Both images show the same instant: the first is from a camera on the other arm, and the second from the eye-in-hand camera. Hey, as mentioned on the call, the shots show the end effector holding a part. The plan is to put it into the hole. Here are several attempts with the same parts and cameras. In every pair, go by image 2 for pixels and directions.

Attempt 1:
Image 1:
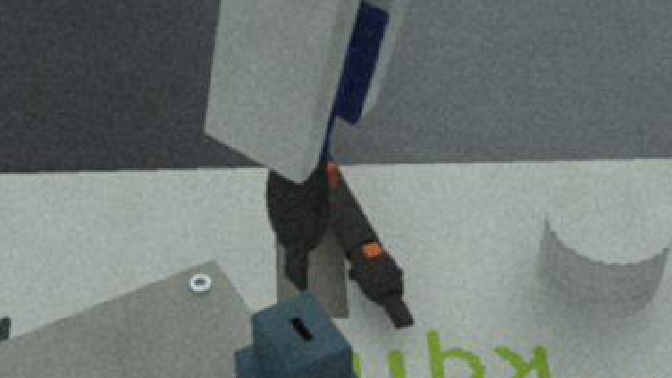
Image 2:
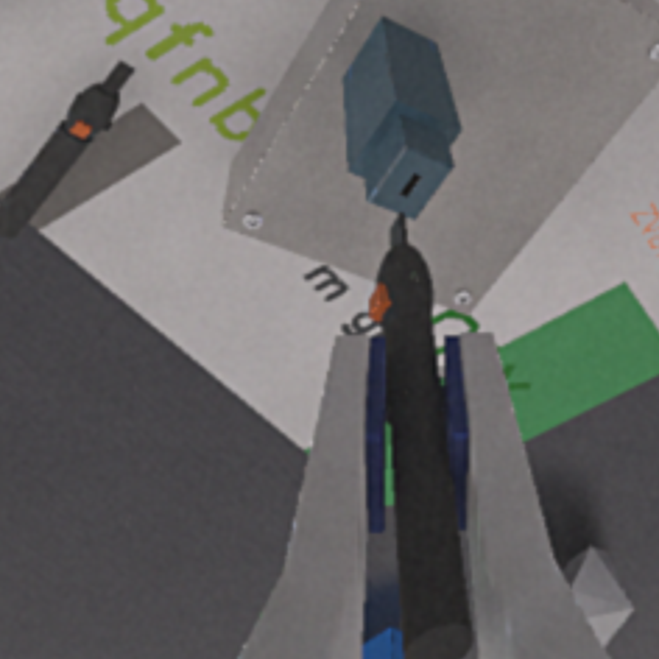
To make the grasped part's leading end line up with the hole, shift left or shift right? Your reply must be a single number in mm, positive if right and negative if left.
3.0

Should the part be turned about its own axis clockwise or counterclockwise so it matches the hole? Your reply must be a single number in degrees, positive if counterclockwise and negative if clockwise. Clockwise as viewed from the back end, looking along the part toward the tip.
-6.2
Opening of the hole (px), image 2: (410, 185)

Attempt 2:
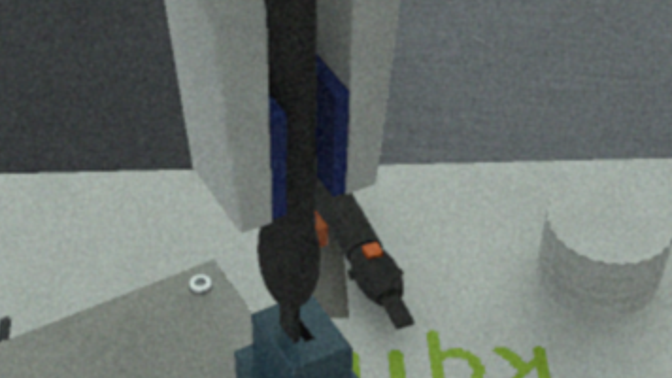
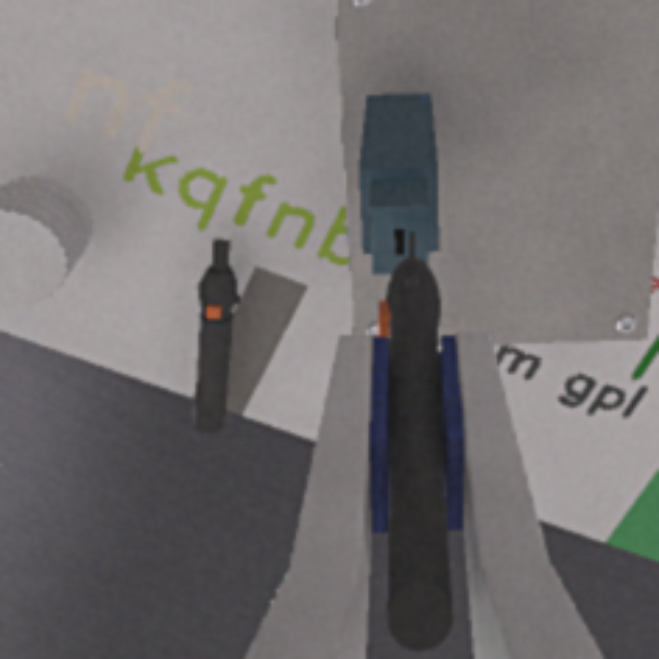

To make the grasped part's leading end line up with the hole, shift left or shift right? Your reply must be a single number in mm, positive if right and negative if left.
-1.9

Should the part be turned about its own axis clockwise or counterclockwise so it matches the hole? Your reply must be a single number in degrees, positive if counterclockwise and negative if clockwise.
0.9
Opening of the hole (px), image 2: (399, 242)

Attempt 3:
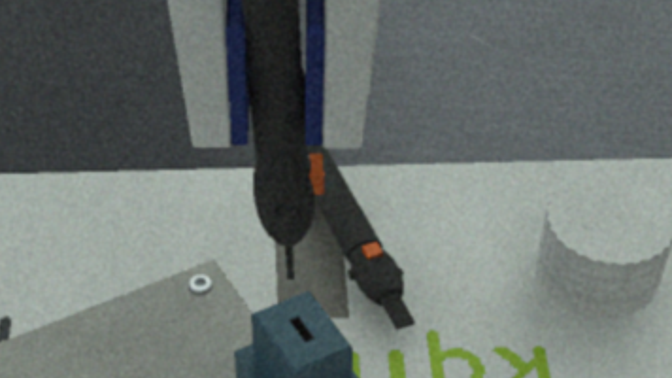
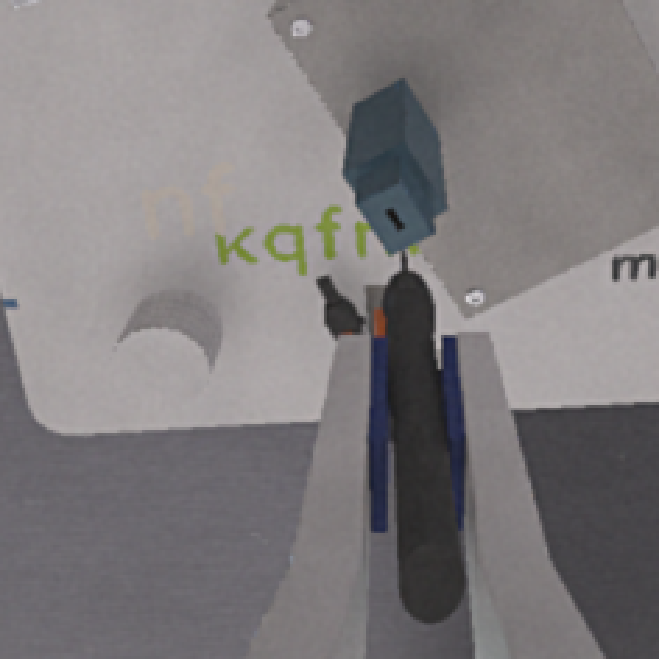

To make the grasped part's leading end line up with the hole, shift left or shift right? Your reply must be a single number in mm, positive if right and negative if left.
-1.4

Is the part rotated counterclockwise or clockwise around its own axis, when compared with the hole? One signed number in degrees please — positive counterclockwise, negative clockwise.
-28.4
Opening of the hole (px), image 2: (395, 219)

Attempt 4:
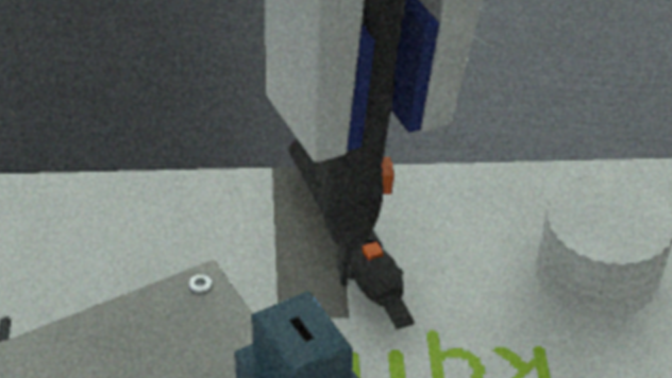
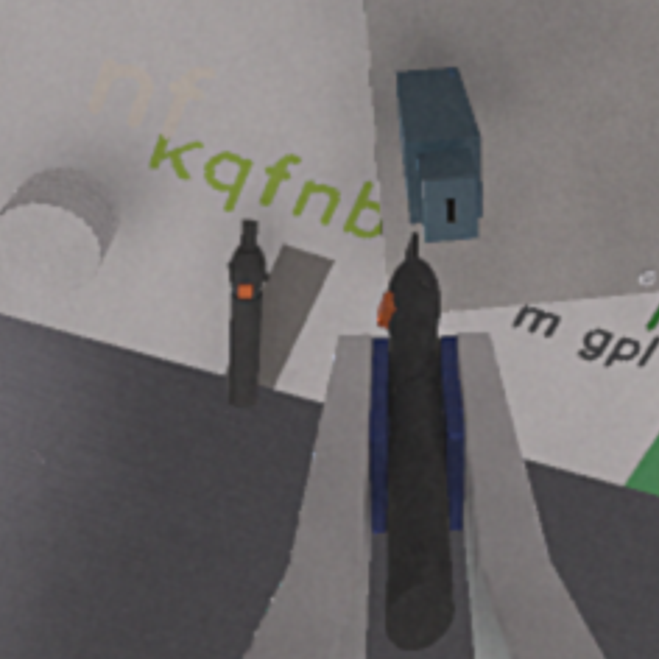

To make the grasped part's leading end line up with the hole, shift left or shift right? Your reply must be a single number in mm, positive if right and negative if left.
7.1

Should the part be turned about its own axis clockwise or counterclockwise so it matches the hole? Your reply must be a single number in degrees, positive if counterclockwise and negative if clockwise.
21.3
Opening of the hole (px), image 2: (451, 210)

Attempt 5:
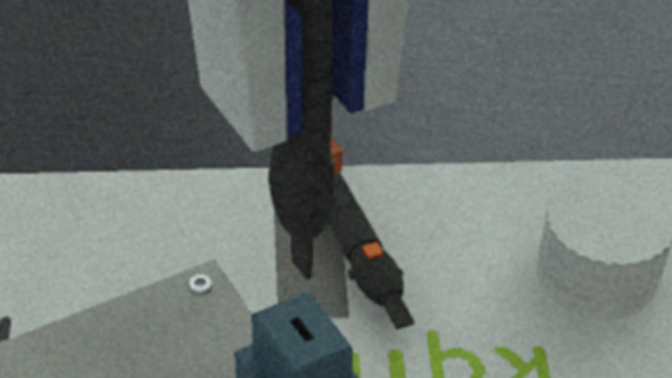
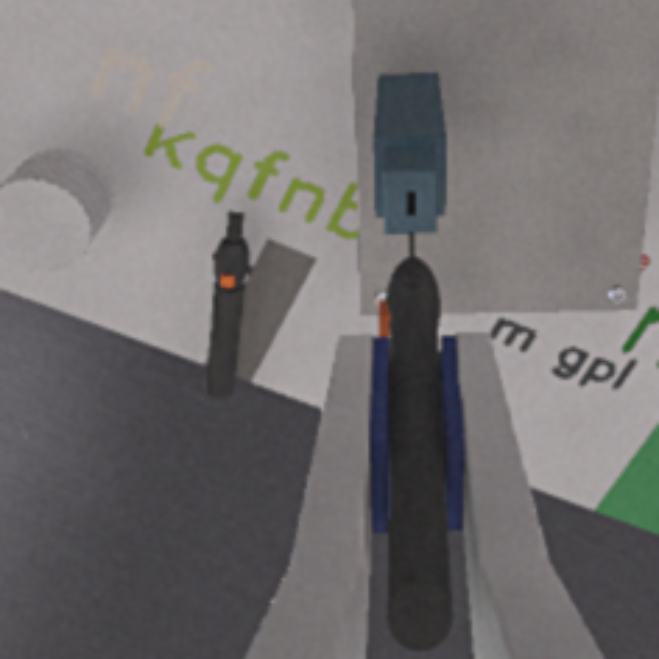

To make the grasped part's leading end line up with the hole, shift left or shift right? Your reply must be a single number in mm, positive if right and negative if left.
0.0

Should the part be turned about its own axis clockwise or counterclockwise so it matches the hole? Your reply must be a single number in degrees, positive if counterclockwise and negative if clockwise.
0.0
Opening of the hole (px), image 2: (410, 203)
